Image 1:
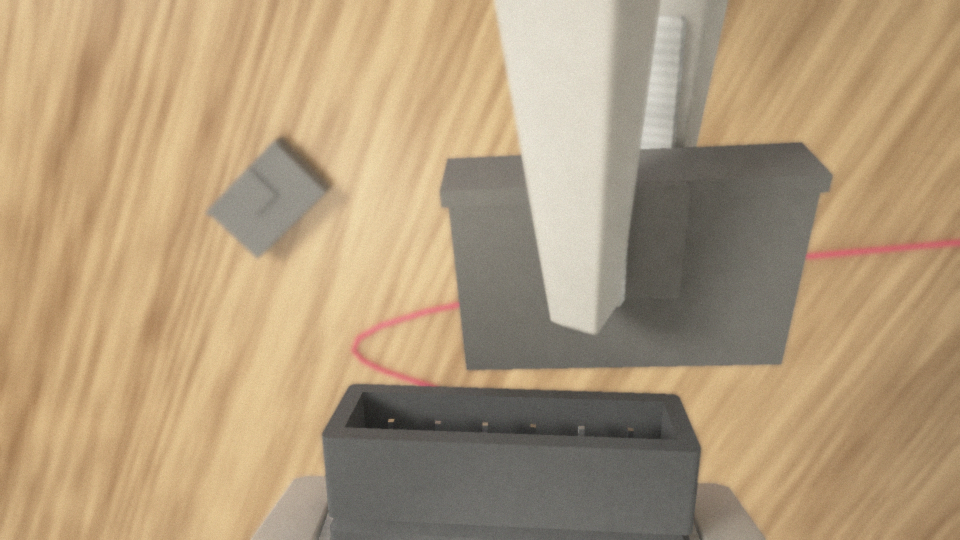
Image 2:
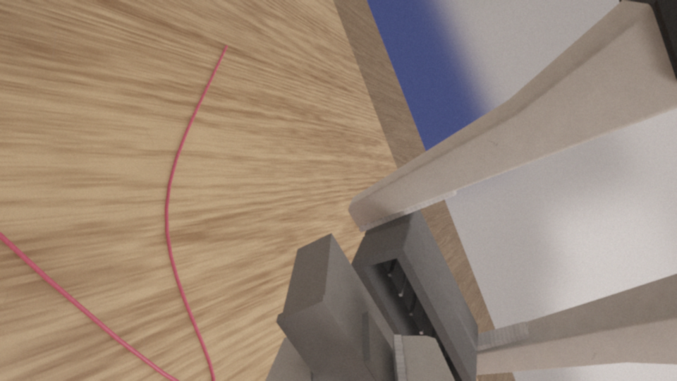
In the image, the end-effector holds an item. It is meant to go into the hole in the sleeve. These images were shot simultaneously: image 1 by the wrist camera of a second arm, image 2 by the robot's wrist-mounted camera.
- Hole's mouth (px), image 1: (509, 414)
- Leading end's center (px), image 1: (616, 347)
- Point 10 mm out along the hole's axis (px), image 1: (509, 340)
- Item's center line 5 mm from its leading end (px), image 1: (618, 317)
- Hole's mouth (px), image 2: (415, 328)
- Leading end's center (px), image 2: (356, 306)
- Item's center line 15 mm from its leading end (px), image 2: (356, 352)
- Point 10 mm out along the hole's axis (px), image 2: (408, 358)
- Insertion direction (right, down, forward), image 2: [0.28, -0.44, 0.85]
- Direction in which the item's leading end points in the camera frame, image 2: [0.04, -0.38, 0.92]
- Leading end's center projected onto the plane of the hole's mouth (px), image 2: (363, 290)
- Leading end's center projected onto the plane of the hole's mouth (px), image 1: (614, 389)
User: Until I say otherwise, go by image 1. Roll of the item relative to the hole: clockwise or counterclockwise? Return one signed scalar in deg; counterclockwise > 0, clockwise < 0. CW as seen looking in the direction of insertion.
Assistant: 1
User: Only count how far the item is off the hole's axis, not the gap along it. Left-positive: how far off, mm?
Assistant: -13 mm
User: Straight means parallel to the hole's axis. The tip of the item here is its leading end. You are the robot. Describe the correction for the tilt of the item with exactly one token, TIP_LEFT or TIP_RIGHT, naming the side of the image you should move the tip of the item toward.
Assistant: TIP_LEFT
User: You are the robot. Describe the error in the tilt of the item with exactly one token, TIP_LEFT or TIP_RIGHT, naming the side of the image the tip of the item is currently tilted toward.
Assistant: TIP_RIGHT
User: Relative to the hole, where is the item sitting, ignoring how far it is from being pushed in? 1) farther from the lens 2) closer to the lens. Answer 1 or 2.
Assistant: 1
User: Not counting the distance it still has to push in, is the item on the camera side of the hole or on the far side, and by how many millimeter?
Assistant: On the far side, 8 mm.
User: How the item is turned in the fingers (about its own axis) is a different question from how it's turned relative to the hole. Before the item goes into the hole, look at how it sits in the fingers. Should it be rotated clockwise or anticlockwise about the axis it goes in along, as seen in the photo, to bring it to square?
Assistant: It should be rotated clockwise.
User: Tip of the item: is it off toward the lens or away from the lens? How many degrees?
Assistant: Away from the lens, 15°
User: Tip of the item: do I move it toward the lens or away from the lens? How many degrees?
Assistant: Toward the lens, 15°
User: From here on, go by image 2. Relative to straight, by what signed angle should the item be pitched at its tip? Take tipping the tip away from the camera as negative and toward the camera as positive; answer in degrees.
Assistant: +7°
